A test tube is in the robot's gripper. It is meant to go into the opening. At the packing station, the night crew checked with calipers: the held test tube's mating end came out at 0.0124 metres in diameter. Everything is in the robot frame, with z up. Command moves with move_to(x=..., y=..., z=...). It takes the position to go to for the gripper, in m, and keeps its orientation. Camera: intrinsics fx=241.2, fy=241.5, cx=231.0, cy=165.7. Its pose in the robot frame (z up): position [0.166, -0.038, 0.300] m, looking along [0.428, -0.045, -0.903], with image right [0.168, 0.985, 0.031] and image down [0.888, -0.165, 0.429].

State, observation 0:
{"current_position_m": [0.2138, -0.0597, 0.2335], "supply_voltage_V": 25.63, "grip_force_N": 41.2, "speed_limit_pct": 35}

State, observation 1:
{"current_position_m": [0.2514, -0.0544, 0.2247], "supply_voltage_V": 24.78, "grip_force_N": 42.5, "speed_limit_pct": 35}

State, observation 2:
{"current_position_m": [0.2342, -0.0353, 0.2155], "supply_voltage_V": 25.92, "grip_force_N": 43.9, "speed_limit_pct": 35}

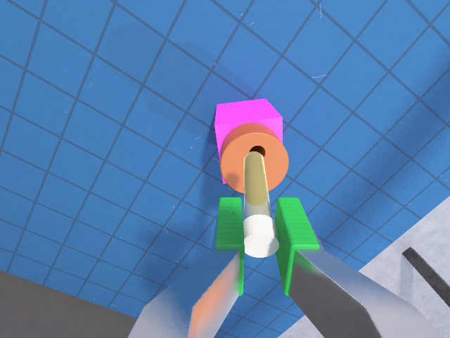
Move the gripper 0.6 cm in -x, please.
move_to(x=0.2282, y=-0.0353, z=0.2155)
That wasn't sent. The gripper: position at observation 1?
[0.2514, -0.0544, 0.2247]
